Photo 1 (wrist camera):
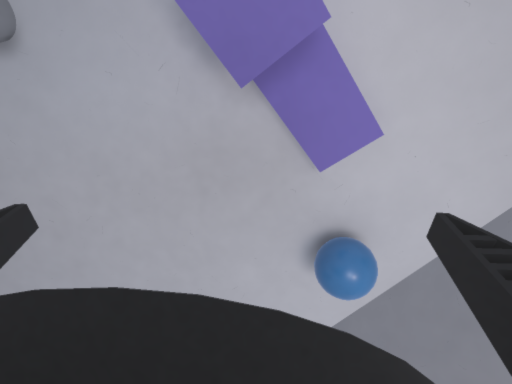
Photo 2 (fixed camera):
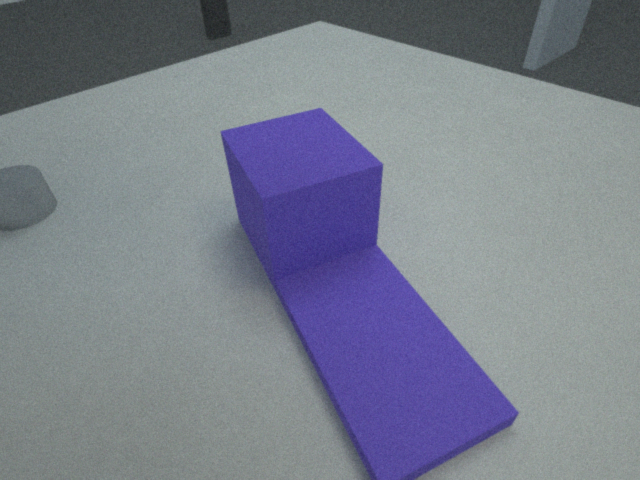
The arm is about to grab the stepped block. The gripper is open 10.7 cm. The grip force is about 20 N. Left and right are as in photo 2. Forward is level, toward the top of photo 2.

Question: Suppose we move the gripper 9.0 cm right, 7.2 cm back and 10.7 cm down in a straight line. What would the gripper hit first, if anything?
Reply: Nothing
